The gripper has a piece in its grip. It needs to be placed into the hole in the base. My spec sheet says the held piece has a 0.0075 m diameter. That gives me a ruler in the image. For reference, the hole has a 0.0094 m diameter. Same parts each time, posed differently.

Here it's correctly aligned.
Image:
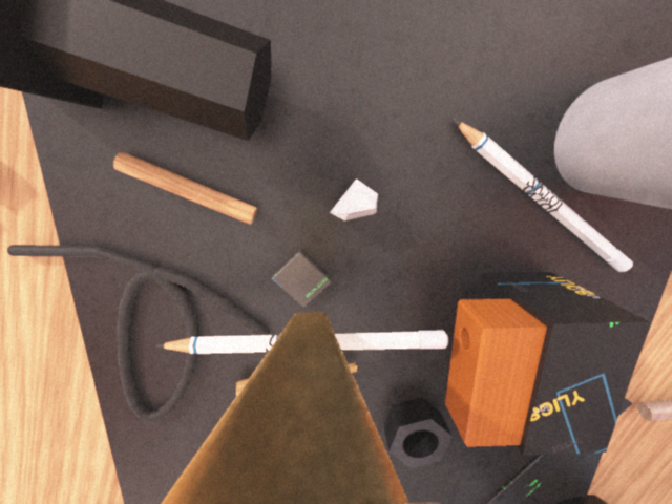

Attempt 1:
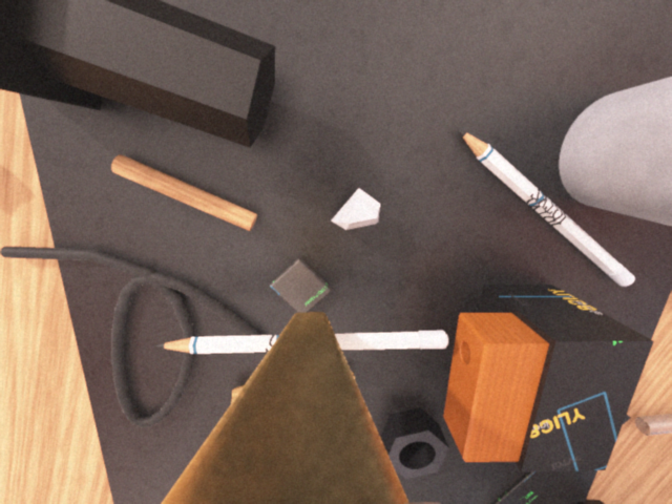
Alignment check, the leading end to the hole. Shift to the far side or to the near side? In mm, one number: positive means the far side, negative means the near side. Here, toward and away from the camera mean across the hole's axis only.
-0.4
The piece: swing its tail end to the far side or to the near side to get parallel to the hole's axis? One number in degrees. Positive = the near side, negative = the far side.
0.7
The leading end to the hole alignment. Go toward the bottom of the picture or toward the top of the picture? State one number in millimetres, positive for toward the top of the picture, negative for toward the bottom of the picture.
-5.5
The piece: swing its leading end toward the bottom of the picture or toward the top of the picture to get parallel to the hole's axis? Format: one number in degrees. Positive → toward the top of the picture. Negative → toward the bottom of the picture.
-1.1
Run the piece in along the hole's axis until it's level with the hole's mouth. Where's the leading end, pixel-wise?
(463,339)
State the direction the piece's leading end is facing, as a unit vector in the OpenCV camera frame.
[1.00, -0.01, 0.03]
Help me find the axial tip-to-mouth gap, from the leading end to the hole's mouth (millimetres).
7.5 mm
